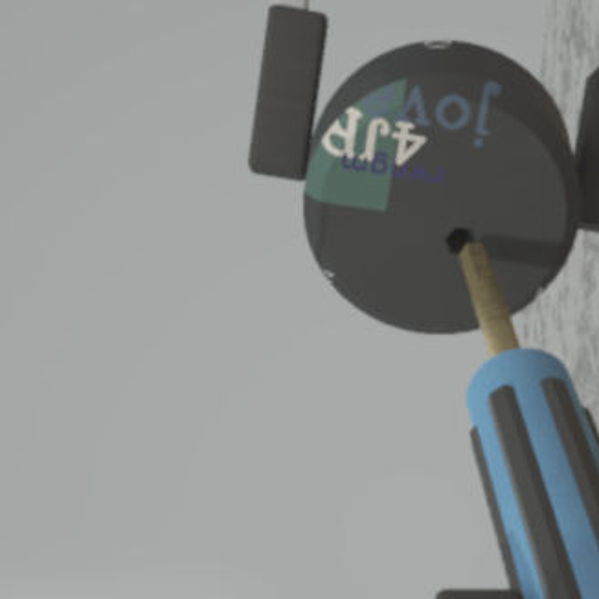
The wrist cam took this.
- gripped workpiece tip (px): (473, 253)
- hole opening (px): (461, 241)
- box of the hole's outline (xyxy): [446, 228, 476, 255]
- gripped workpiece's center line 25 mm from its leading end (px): (504, 348)
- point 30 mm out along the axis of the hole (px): (468, 349)
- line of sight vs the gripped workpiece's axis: 30°
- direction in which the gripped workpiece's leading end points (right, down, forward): [-0.12, -0.65, 0.75]
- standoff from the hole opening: 3.0 mm
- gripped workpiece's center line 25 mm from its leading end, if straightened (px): (480, 344)
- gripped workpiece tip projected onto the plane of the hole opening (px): (472, 244)
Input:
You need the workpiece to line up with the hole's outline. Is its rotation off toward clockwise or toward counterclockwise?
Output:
It's off toward counterclockwise.
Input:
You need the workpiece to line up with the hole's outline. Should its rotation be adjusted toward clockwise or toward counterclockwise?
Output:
It should be adjusted toward clockwise.
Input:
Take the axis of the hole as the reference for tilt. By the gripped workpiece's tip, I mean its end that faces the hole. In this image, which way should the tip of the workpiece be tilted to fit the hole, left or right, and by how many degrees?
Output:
Right, 7 degrees
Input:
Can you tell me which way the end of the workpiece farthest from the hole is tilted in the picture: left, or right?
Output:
Right
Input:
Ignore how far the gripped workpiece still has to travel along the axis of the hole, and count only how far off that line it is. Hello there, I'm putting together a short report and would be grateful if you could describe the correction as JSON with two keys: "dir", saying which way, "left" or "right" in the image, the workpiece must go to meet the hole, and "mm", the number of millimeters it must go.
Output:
{"dir": "left", "mm": 1.6}
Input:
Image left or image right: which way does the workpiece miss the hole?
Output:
Image right
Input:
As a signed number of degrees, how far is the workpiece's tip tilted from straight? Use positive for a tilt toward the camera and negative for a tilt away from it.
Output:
+2°
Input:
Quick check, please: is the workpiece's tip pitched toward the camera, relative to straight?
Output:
Yes
